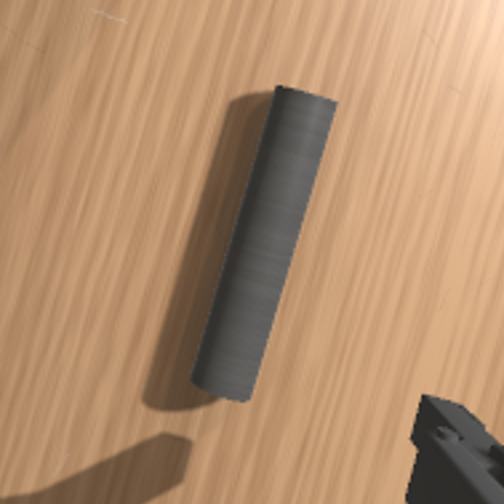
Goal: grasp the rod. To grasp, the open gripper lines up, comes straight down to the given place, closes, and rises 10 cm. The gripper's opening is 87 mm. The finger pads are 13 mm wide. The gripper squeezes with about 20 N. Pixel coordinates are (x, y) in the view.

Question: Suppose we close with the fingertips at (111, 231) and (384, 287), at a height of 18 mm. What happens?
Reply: It slips out as the fingers close.
